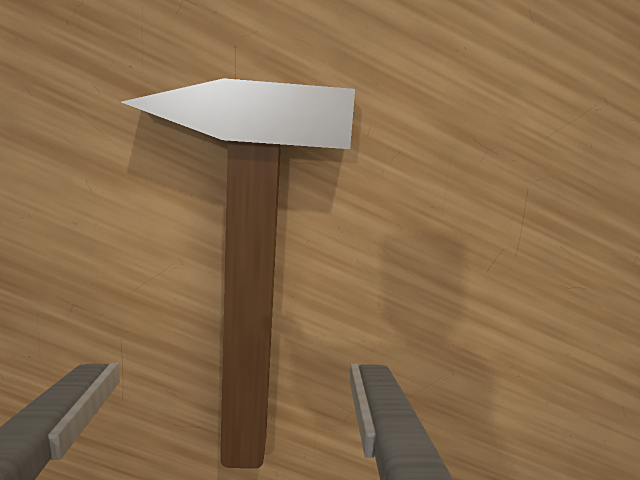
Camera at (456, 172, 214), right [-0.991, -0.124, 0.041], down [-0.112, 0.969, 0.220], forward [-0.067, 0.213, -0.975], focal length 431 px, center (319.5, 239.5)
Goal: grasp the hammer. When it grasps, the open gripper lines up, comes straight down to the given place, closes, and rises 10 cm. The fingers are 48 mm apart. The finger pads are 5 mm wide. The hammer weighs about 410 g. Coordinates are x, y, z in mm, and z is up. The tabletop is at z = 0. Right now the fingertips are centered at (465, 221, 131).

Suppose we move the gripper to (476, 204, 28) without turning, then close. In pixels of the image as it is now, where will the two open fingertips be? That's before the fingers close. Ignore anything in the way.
(191, 210) and (302, 212)

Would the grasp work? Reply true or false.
false
